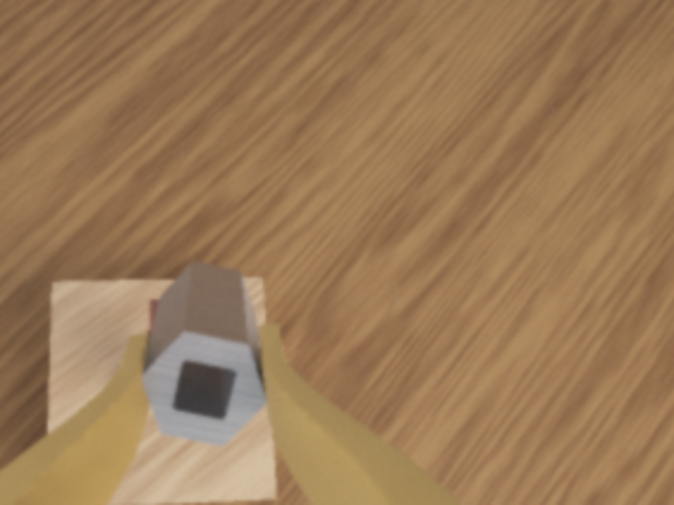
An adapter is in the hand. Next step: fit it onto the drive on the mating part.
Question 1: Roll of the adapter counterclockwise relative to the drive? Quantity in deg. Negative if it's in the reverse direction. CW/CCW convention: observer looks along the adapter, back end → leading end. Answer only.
-14
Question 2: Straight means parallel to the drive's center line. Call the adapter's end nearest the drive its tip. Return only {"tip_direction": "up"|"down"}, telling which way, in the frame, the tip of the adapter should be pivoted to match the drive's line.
{"tip_direction": "down"}
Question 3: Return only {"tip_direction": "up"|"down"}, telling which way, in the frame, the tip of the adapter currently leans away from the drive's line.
{"tip_direction": "up"}
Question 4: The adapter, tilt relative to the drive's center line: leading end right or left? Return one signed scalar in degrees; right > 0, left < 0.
4
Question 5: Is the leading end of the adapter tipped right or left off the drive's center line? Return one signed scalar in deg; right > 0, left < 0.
4
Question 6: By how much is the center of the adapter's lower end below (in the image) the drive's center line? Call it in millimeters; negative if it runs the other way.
-0.5
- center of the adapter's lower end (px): (208, 305)
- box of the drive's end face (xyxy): [149, 298, 188, 336]
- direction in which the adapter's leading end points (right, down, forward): [0.01, -0.21, 0.98]
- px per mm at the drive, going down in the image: 4.0
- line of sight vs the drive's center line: 12°
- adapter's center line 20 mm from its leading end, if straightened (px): (215, 284)
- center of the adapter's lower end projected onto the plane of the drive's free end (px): (204, 315)
